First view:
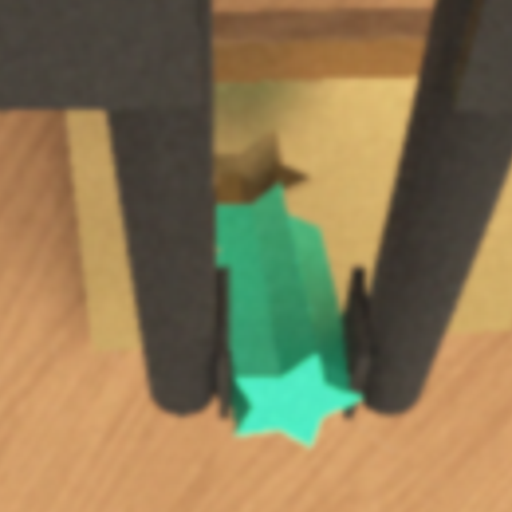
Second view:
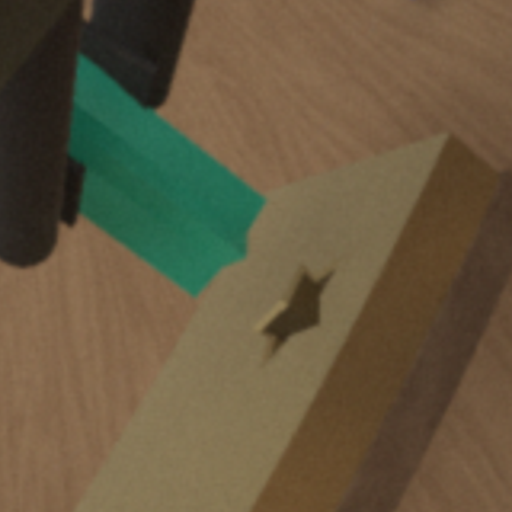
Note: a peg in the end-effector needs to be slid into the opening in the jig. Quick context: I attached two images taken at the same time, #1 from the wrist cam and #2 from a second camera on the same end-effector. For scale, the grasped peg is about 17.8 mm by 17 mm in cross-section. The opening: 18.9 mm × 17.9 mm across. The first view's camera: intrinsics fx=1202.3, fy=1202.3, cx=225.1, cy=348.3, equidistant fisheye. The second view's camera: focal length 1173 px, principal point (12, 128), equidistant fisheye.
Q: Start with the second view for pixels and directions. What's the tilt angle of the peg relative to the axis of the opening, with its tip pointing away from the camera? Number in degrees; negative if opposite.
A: 4
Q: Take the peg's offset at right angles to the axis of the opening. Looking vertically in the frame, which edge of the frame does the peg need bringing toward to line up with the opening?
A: The bottom edge
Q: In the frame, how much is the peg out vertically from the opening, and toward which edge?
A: 1.3 mm, toward the top edge
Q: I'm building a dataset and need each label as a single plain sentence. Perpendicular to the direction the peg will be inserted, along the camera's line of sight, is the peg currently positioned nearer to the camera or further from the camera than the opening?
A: It is positioned nearer to the camera.
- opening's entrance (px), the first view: (252, 182)
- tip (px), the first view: (261, 230)
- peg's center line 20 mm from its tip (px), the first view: (276, 315)
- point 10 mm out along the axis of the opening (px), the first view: (257, 221)
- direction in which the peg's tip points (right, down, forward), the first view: [-0.09, -0.68, 0.73]
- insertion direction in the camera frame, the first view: [-0.07, -0.73, 0.68]
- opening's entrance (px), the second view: (294, 308)
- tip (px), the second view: (225, 245)
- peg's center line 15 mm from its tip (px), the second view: (148, 187)
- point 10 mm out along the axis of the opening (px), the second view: (246, 272)
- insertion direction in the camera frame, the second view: [0.80, 0.59, 0.11]
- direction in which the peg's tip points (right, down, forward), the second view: [0.79, 0.59, 0.17]
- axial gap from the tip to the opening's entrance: 16.3 mm
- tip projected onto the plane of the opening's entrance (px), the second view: (306, 306)
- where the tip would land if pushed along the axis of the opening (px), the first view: (251, 165)
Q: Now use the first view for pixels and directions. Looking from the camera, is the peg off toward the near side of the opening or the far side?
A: Near side
